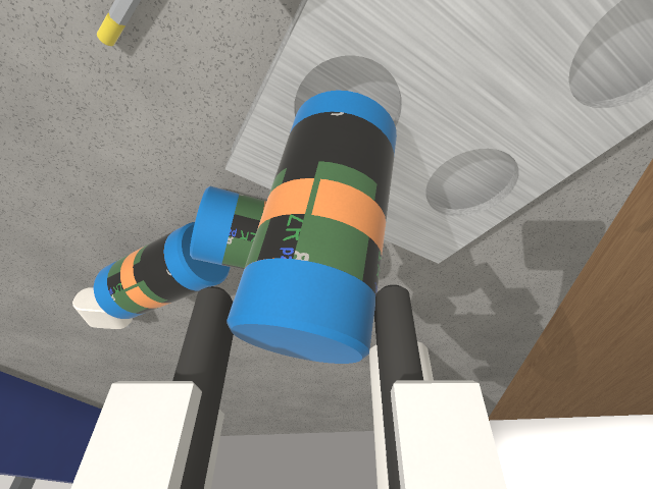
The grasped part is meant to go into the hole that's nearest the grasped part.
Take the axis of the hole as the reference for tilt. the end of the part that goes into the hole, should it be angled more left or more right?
left
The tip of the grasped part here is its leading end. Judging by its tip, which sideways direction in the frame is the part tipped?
Right
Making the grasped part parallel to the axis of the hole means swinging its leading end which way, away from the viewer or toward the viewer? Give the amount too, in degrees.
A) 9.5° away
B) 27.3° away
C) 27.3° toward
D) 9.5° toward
A
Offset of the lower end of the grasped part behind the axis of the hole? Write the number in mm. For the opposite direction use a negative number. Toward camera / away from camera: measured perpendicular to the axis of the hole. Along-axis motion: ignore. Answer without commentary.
+5.6
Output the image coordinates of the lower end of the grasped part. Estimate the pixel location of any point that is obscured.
(345, 132)
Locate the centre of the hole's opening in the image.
(347, 111)
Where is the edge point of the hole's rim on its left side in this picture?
(294, 116)
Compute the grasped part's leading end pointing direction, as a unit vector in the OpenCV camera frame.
[0.19, -0.86, 0.47]
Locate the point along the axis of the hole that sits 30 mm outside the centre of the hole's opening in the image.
(349, 151)
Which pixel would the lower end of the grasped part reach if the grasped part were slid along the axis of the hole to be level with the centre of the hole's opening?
(344, 123)
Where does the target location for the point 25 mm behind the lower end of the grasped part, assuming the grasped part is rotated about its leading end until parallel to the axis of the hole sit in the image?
(346, 166)
